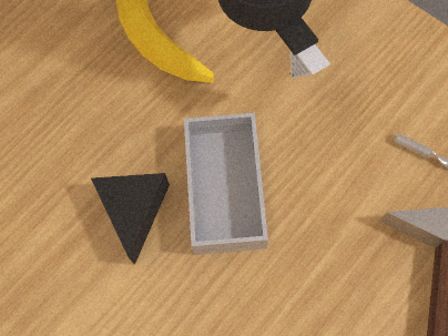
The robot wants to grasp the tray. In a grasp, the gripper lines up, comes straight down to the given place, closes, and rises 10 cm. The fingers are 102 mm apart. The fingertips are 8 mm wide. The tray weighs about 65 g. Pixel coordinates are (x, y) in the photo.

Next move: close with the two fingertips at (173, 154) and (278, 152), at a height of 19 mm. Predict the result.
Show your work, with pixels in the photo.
Way in: clear.
The fingers overlap it by 15 mm from their tips.
Width at the pads: 68 mm
Once gripped, the pads press on it head-on.
Weight: about 65 g
Center of mass: (225, 184), 29 mm horizontally from the middle of where it's gripped
The pads can hold that.
Answer: It's held firmly, and lifts cleanly.
